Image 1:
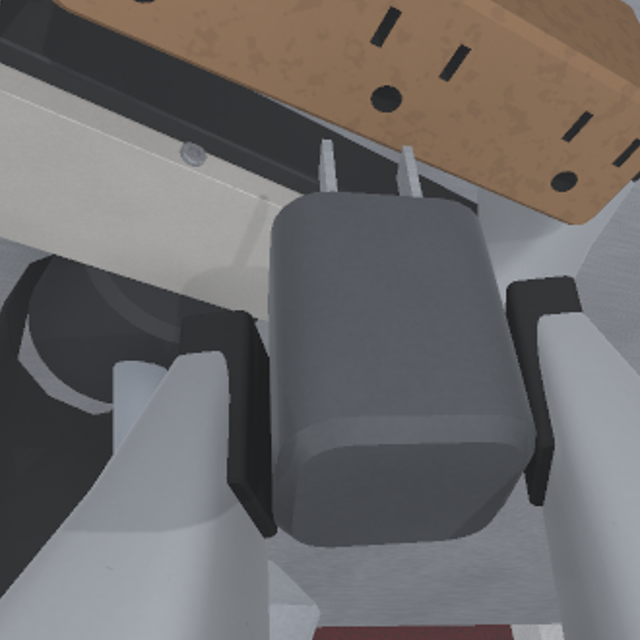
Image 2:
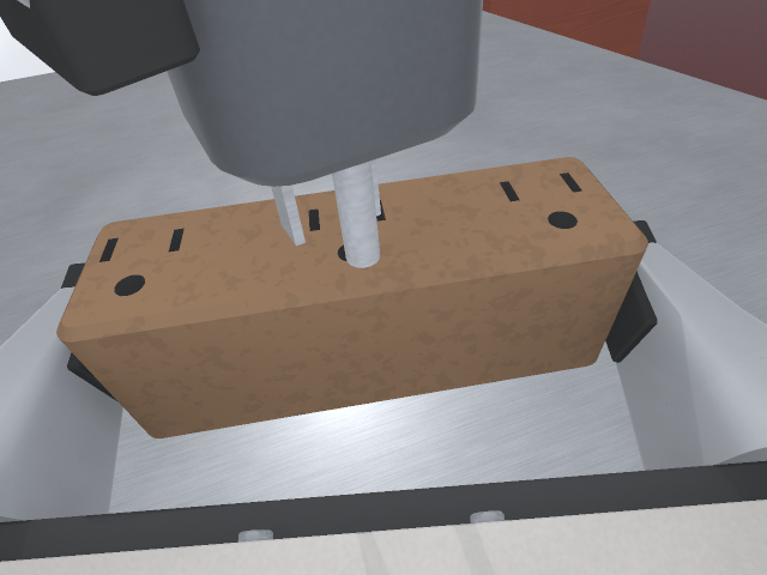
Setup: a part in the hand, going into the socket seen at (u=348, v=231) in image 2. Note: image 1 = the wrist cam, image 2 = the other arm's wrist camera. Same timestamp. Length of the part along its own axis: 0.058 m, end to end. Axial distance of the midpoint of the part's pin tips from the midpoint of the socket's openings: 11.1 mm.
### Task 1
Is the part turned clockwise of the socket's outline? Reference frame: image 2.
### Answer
No.
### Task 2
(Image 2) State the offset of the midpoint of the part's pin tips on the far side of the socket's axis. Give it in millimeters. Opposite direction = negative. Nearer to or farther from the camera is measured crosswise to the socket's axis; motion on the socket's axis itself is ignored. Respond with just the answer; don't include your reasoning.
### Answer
-15.3
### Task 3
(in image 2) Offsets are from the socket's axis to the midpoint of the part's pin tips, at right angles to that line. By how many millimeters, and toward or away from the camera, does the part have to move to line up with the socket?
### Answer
15.3 mm away from the camera.
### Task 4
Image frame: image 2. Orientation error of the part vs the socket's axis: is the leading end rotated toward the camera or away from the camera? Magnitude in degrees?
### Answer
Toward, 3°
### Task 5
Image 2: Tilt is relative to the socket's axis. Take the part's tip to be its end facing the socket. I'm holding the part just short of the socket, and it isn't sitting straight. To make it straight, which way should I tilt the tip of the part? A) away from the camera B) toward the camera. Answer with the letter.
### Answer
A
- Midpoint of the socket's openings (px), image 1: (404, 71)
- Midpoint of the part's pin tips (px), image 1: (361, 183)
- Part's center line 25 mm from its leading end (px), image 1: (376, 294)
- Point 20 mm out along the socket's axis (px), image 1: (417, 154)
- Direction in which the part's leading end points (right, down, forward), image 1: [-0.16, -0.80, 0.58]
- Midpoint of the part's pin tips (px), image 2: (345, 238)
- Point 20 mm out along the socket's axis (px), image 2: (333, 132)
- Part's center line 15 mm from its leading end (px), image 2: (330, 143)
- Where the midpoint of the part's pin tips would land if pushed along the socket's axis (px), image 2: (354, 289)
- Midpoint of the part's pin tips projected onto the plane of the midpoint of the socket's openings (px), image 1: (357, 139)
